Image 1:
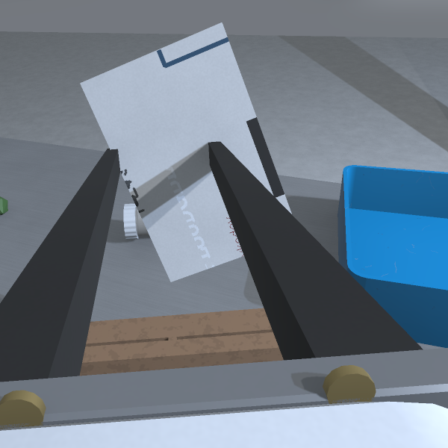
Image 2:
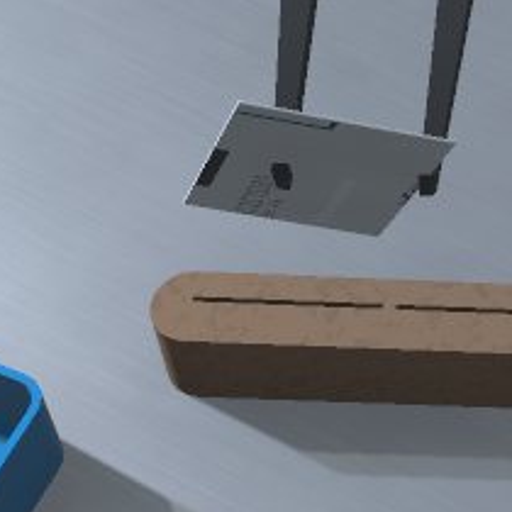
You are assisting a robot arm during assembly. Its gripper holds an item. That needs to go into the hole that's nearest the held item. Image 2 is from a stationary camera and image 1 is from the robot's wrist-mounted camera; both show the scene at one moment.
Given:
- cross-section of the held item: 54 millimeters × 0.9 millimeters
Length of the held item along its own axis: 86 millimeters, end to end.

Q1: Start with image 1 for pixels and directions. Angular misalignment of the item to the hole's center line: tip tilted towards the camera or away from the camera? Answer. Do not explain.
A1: towards
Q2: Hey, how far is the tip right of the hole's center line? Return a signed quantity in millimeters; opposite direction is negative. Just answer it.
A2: -2
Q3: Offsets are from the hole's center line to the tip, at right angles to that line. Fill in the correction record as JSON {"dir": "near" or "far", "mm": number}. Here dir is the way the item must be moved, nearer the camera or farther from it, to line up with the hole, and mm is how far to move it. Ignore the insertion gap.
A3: {"dir": "far", "mm": 3}
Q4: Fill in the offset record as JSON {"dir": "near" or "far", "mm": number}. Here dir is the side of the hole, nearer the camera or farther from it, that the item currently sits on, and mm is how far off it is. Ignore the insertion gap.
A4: {"dir": "near", "mm": 3}
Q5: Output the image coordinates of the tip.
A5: [234, 259]
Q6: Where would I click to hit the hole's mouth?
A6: [238, 333]
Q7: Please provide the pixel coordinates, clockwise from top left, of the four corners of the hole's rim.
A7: [178, 336], [297, 327], [298, 330], [178, 339]
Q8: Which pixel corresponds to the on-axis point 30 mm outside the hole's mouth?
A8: [238, 282]
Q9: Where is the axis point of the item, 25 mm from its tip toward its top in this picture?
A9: [211, 204]
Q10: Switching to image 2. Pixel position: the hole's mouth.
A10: [288, 302]
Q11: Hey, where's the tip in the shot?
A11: [282, 219]
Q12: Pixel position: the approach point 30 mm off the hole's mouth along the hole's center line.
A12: [278, 251]
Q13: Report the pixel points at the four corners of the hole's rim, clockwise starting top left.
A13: [196, 296], [380, 304], [380, 308], [195, 301]
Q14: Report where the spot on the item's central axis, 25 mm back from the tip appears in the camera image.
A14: [300, 193]
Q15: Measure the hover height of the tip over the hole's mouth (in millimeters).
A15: 44
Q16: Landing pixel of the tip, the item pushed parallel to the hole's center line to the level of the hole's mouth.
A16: [296, 296]
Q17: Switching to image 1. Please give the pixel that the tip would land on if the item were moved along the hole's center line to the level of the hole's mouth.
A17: [234, 337]
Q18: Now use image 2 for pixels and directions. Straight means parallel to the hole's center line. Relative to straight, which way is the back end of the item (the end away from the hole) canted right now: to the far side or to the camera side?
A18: Camera side
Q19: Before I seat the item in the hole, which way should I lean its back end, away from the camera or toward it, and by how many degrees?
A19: Away from the camera, by 17 degrees.
